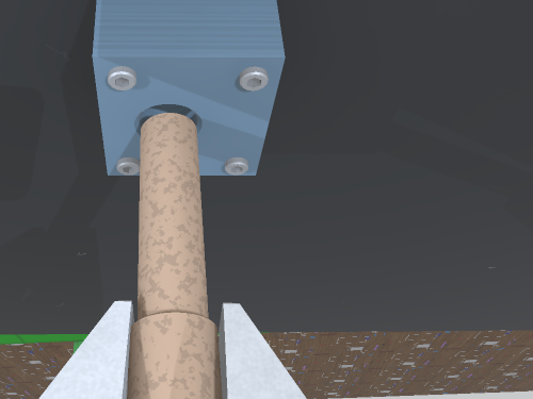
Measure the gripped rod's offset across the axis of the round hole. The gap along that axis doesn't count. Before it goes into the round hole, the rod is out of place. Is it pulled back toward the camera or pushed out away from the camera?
Pushed out
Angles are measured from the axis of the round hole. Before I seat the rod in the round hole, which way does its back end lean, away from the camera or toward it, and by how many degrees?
Toward the camera, by 7 degrees.
